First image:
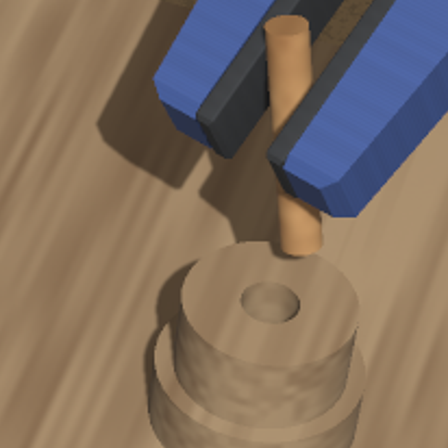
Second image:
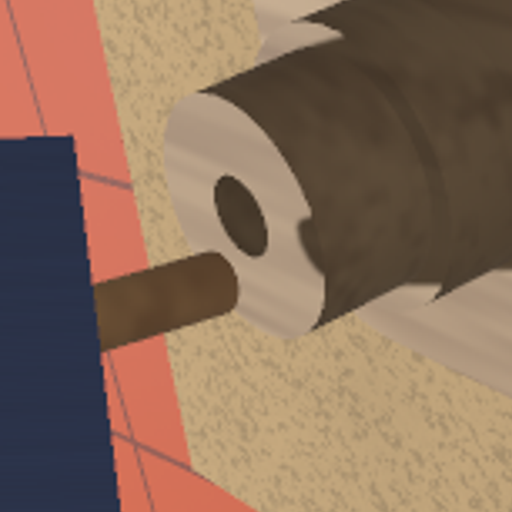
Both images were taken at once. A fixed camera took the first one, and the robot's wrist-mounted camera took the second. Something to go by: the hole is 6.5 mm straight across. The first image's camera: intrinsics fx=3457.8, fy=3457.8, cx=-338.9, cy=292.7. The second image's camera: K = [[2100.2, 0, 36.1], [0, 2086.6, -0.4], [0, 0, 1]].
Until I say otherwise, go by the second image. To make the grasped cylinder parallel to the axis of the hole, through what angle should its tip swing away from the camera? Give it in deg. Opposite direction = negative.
-13
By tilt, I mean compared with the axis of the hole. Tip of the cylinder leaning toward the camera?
No
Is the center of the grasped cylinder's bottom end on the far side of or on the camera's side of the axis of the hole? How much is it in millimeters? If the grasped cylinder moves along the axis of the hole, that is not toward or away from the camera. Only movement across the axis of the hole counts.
Camera's side, 2.9 mm
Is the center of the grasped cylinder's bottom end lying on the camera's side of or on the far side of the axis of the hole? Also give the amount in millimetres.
Camera's side, 2.9 mm
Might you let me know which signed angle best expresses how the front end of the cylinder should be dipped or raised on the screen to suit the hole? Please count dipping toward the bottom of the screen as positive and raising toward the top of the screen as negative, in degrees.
-7°
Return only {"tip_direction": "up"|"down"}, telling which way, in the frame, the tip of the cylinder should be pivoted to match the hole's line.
{"tip_direction": "up"}
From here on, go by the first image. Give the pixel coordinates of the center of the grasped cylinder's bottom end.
(301, 244)
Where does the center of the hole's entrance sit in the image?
(270, 302)
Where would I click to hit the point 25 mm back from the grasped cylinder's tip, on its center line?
(287, 43)
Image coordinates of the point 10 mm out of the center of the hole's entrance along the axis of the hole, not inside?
(281, 236)
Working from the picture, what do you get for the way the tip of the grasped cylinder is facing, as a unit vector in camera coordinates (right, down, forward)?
[0.16, 0.83, 0.53]
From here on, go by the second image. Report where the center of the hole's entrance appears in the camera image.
(240, 216)
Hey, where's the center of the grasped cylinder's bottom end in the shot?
(216, 282)
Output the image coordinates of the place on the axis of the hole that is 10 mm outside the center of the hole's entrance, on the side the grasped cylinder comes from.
(127, 269)
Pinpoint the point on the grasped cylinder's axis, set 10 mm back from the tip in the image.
(106, 315)
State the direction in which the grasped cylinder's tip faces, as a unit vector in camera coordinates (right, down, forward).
[0.79, -0.14, 0.60]
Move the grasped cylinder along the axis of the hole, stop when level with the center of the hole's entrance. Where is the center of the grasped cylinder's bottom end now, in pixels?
(279, 252)
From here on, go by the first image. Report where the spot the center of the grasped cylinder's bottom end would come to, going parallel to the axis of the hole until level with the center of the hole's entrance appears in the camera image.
(295, 280)
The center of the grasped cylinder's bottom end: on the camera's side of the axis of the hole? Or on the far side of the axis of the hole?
Far side
